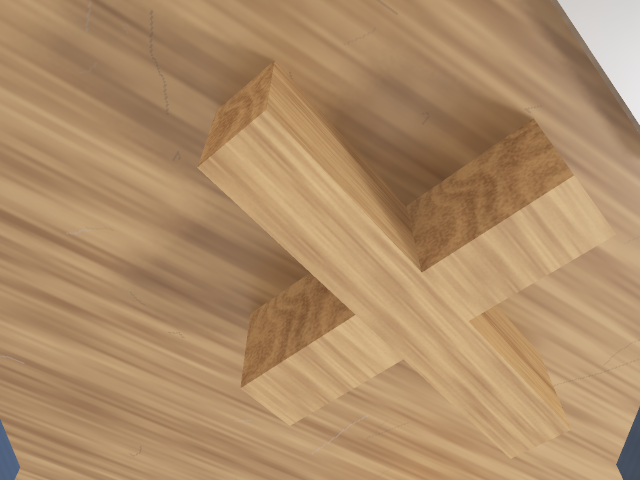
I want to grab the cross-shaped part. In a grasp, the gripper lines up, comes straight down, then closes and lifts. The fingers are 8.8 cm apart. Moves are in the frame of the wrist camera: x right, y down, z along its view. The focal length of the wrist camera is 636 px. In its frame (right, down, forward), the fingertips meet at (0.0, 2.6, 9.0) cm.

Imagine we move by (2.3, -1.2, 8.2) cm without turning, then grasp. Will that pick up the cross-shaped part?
Yes.

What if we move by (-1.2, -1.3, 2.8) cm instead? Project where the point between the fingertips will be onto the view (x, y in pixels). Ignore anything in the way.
(252, 310)

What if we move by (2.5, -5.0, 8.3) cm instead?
(413, 152)
